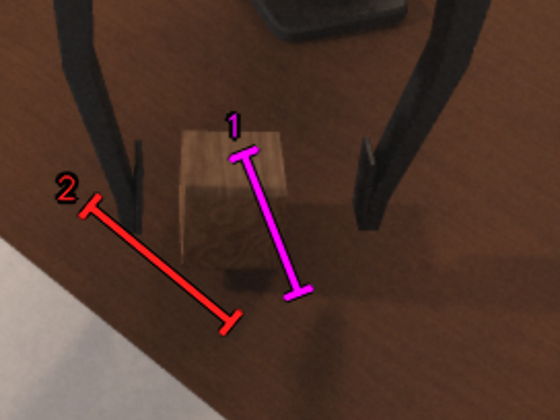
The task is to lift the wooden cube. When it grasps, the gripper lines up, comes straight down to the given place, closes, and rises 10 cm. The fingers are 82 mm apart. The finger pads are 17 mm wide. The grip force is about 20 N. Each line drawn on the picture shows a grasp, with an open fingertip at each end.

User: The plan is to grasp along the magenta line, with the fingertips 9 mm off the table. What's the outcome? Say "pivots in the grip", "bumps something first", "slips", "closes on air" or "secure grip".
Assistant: secure grip
